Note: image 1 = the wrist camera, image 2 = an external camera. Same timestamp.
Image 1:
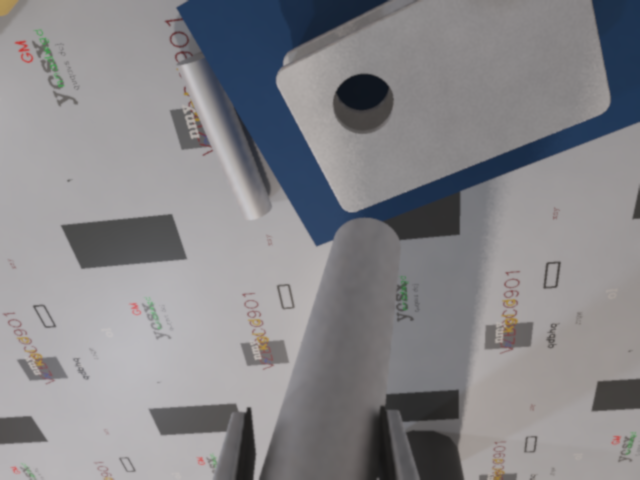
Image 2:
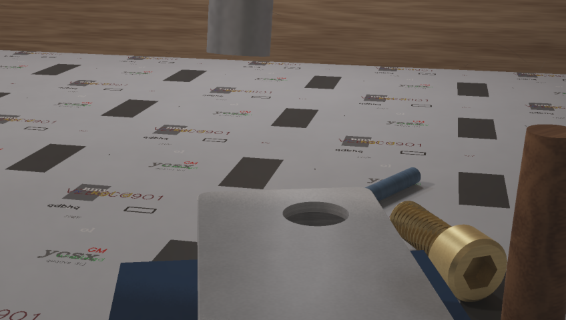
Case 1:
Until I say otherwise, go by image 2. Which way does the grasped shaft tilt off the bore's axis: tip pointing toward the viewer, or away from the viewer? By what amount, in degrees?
7° toward

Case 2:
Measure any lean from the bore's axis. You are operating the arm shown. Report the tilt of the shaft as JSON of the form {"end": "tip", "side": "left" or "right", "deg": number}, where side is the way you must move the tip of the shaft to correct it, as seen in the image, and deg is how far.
{"end": "tip", "side": "right", "deg": 4}

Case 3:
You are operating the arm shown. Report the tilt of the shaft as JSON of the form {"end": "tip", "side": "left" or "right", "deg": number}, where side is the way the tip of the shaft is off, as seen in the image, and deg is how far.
{"end": "tip", "side": "left", "deg": 4}

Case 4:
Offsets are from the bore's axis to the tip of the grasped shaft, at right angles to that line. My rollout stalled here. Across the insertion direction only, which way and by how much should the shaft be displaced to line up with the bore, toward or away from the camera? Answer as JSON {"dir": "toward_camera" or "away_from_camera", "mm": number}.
{"dir": "toward_camera", "mm": 7}

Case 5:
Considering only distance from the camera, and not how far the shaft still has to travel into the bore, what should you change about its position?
Move it closer to the camera

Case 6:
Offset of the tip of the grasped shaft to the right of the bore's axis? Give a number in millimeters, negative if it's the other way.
-21
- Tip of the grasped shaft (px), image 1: [366, 247]
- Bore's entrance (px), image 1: [363, 104]
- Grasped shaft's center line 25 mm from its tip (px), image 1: [353, 312]
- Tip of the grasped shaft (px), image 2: [238, 53]
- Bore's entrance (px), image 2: [315, 213]
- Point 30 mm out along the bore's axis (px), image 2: [317, 104]
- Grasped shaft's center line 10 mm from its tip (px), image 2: [240, 15]
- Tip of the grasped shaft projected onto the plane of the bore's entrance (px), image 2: [240, 204]
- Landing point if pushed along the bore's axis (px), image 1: [362, 173]

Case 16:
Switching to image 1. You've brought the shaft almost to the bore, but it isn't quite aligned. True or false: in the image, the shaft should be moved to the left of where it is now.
False

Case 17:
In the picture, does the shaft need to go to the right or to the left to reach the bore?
It needs to go to the right.
